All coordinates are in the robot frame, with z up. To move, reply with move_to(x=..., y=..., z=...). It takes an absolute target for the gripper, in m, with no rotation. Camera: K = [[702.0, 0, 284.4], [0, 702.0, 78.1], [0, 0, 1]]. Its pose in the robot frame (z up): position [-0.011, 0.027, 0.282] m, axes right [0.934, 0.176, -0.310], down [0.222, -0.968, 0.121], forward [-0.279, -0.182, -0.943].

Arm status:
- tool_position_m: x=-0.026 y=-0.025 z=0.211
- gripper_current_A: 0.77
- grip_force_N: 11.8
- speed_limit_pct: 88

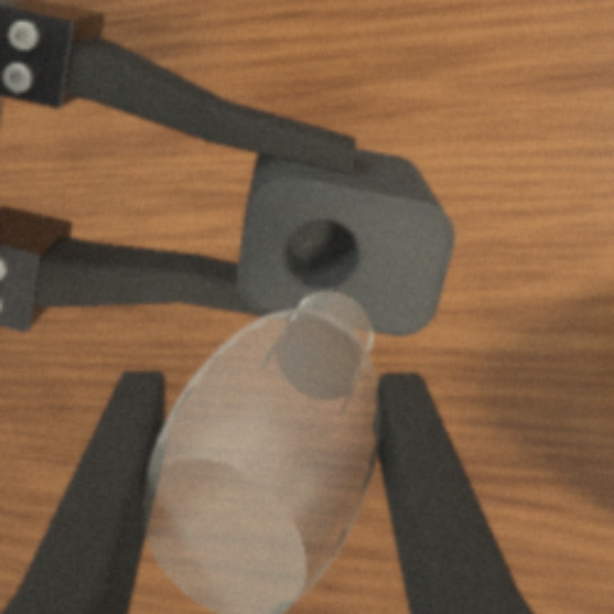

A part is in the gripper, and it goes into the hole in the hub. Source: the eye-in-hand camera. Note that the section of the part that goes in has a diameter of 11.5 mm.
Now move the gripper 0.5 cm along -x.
move_to(x=-0.031, y=-0.025, z=0.211)

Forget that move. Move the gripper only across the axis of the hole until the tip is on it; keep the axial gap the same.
move_to(x=-0.026, y=-0.026, z=0.211)
